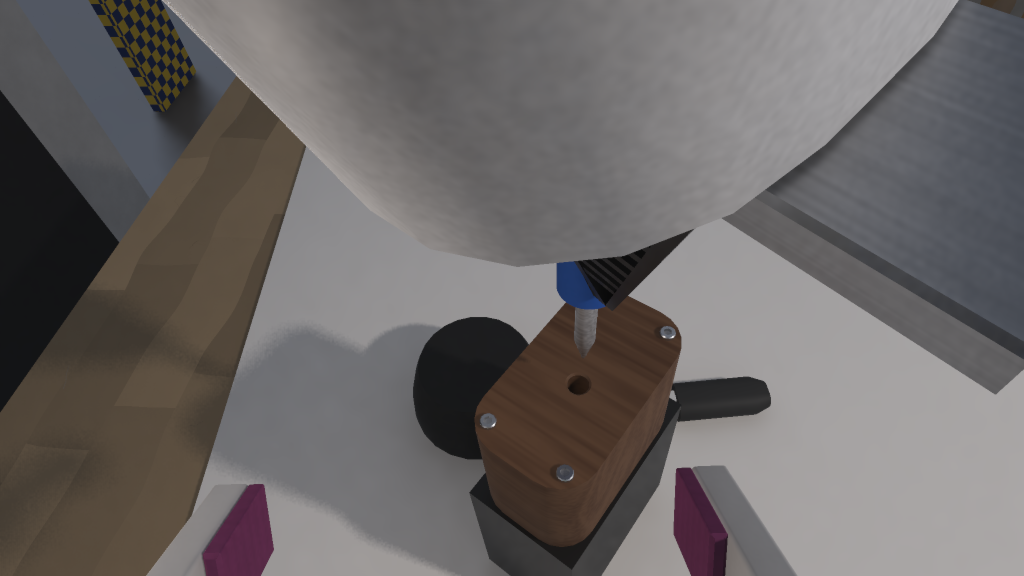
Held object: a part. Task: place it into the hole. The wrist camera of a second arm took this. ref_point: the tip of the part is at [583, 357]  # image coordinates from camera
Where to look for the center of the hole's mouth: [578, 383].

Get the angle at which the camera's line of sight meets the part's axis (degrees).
35.8 degrees
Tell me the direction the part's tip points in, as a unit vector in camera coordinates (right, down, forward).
[0.05, 0.67, 0.74]
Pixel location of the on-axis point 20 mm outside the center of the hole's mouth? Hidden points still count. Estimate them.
[579, 337]
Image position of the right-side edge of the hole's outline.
[589, 384]
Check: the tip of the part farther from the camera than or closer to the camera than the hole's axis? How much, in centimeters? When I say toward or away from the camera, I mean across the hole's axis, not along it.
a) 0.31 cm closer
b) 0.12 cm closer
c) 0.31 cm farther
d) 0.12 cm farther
d
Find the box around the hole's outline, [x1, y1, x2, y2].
[567, 374, 589, 393]
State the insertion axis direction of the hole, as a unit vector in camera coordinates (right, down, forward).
[0.07, 0.64, 0.77]
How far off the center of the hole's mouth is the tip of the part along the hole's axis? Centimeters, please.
1.03 cm
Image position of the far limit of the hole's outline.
[578, 374]
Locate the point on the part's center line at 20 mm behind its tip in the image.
[587, 302]
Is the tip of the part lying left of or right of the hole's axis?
Right
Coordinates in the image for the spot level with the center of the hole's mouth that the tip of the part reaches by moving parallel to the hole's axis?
[582, 379]
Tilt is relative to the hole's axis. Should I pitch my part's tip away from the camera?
Yes.
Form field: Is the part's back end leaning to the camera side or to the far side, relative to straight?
The back end leans 2.4° to the far side.
